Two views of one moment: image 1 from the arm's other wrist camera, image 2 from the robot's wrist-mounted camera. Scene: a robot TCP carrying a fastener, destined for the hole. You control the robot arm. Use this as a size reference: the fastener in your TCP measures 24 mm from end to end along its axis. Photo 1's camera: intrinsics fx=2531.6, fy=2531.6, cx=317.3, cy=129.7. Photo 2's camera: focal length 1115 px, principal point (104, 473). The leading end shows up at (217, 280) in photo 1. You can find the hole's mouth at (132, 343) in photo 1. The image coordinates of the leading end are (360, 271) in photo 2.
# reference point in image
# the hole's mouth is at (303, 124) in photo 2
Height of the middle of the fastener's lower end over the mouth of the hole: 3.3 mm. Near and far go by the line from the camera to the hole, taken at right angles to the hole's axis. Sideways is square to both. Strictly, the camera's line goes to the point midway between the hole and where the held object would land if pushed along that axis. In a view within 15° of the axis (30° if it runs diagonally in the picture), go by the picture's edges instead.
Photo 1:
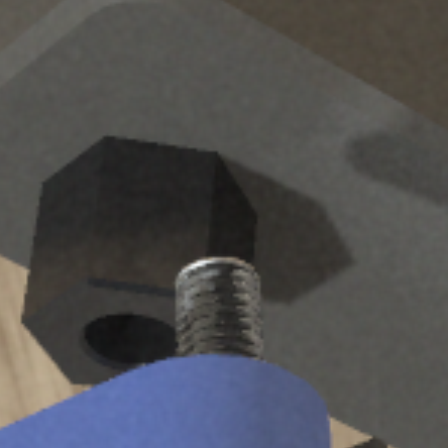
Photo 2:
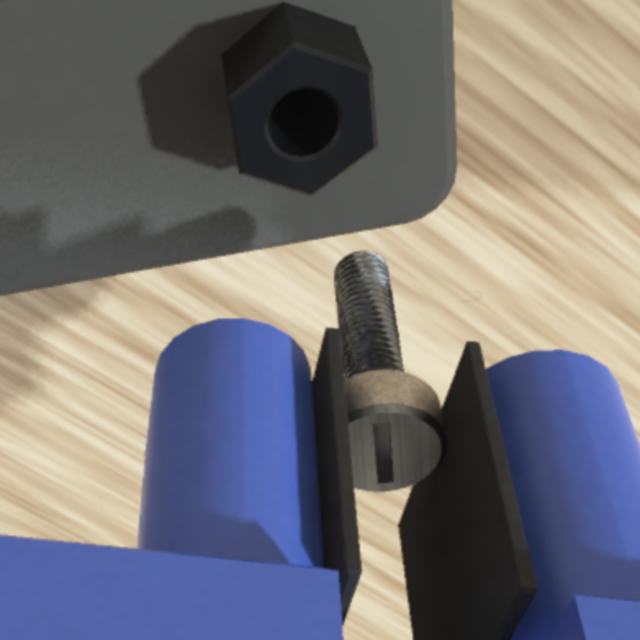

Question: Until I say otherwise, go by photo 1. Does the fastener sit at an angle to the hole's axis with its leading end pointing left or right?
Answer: left

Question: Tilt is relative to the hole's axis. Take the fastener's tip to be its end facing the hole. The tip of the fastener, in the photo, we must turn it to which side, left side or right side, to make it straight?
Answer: right

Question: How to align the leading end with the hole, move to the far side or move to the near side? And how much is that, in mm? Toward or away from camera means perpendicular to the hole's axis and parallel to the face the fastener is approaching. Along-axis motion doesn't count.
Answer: far side, 13.0 mm
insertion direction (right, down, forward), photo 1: [0.06, -0.79, 0.61]
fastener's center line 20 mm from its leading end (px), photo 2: (379, 421)
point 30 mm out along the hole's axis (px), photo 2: (348, 302)
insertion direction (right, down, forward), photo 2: [0.04, -0.63, 0.77]
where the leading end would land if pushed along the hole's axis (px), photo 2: (355, 254)
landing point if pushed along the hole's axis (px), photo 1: (222, 233)

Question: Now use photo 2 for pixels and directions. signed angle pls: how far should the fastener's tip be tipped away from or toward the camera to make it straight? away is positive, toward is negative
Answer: +5°
